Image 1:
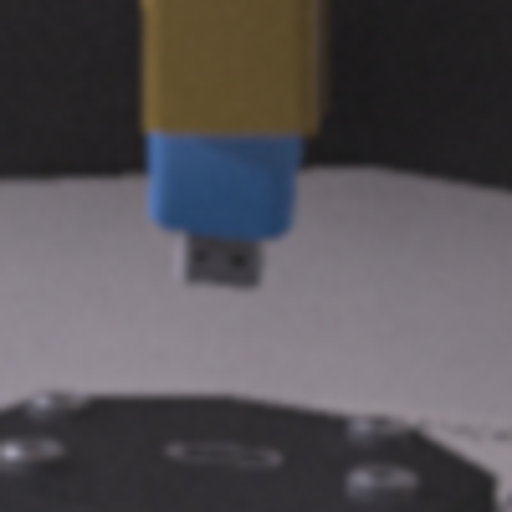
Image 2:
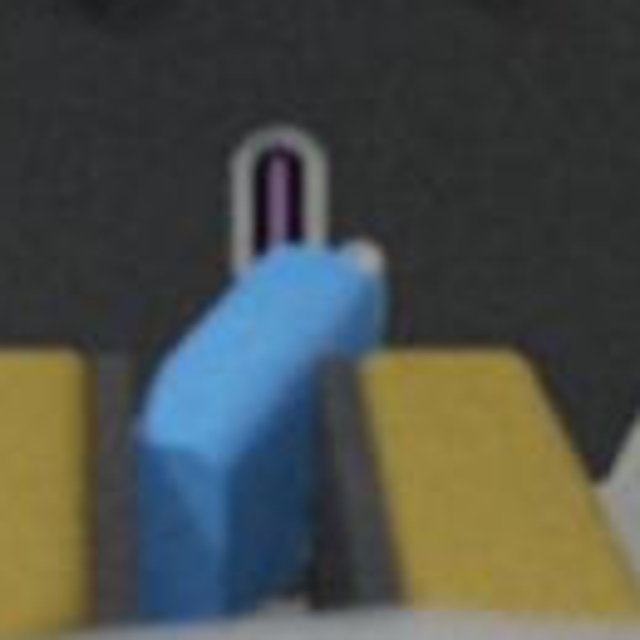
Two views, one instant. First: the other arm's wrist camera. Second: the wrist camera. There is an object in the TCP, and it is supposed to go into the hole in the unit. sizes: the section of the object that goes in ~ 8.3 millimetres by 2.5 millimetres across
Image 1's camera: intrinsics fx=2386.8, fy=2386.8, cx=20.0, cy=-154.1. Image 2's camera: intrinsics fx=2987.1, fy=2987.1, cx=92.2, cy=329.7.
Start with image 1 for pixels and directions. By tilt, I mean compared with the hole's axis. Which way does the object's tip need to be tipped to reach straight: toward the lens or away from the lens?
Toward the lens, by 24°.
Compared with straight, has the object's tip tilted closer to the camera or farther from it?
Farther from the camera.
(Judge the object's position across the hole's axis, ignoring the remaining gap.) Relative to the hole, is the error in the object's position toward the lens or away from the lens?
Away from the lens
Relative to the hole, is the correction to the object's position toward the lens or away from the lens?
Toward the lens
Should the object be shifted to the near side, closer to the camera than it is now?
Yes
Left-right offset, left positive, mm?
1 mm
